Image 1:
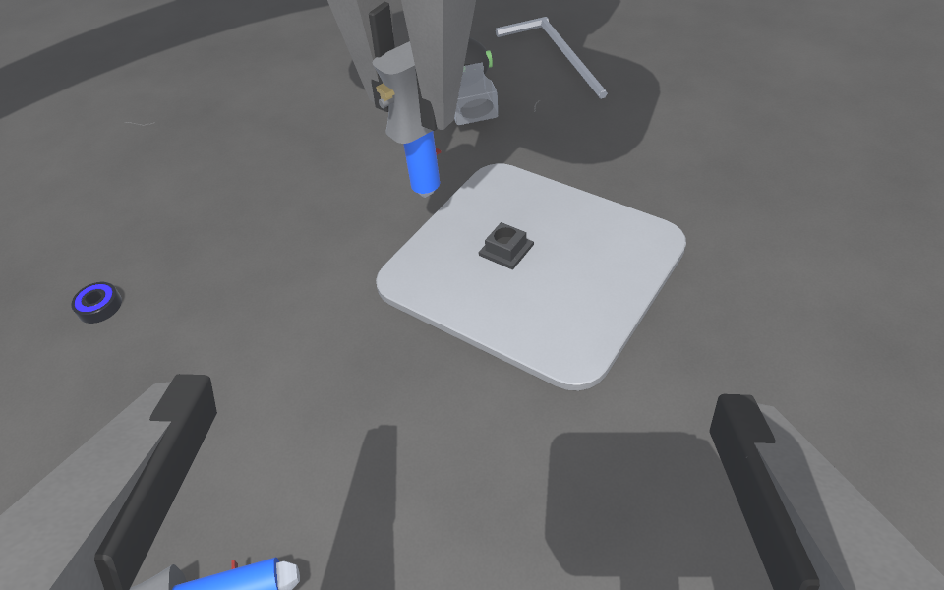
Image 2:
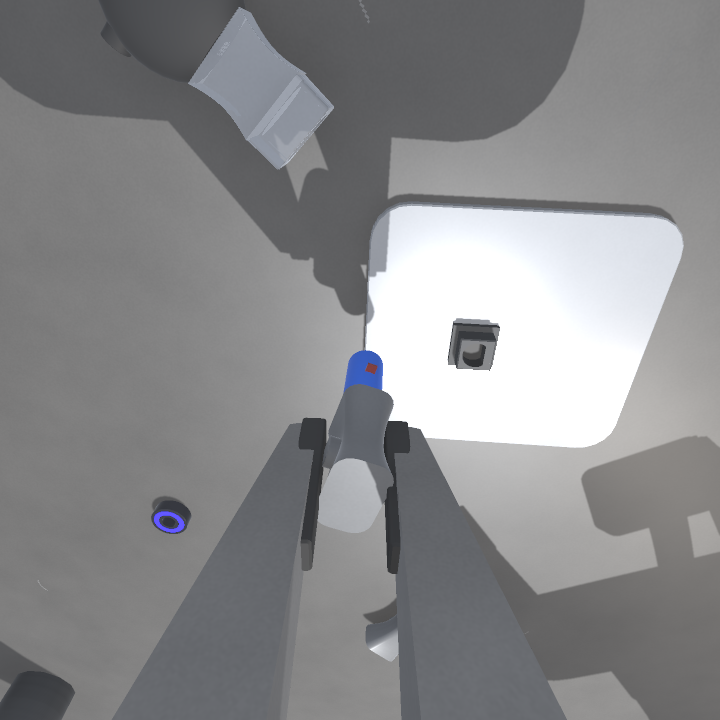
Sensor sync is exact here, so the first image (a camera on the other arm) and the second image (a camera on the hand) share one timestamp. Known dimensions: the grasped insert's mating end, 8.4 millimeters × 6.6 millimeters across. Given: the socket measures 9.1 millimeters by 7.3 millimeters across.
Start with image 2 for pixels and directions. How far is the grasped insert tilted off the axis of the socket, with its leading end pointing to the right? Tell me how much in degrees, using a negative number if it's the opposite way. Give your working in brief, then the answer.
Leading end at (366, 358)
50 mm back along its center line: (355, 464)
If it were straight, that would be at (355, 463)
The difference has a component of 0.1 px to the left
At about 4.17 px/mm, that's 0.1 / 4.17 = 0.0 mm
Its back end leans asin(0.0 / 50) = 0° that way
Answer: 0
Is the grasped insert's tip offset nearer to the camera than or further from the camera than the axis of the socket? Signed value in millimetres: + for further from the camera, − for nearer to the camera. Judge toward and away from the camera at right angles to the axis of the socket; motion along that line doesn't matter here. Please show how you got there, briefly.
Image 2: leading end at (366, 358), socket at (476, 355)
Image 1: leading end at (427, 193), socket at (505, 235)
Let g be the gap along the axis, d the offset away from image 2's camera, and s the offset to the right in image 2
s ≈ -36.0 mm
In image 2 it looks -9.2 mm out along the axis: 0.52 g + 0.84 d + 0.18 s = -9.2
In image 1 it looks 18.2 mm out along the axis: 0.72 g - 0.64 d - 0.27 s = 18.2
Solving: g = 5.7 mm, d = -6.8 mm
Answer: -6.8
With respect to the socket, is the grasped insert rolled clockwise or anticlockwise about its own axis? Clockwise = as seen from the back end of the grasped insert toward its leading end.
clockwise
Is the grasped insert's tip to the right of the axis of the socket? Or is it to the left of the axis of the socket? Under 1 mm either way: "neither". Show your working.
Leading end at (366, 358), socket at (476, 355)
Gap along the axis ≈ 5.8 mm
Pushed straight in, it lands at (367, 349)
Its miss has a component of 107.7 px to the left
Scale that way ≈ 2.99 px/mm
Offset = 107.7 / 2.99 = 36.0 mm
Answer: left
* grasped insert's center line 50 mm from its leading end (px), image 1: (409, 83)
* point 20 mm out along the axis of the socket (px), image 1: (503, 195)
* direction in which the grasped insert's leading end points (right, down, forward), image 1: [0.07, 0.66, 0.75]
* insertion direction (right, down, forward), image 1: [0.07, 0.66, 0.75]
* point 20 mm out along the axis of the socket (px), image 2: (486, 388)
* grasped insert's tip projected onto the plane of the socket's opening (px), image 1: (428, 204)
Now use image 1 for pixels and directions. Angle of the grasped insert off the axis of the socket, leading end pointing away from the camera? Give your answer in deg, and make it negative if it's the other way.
0
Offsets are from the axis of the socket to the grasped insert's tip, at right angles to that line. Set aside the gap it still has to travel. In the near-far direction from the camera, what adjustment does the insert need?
Move it nearer the camera.
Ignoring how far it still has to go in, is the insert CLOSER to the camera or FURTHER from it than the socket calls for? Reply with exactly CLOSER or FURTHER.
FURTHER
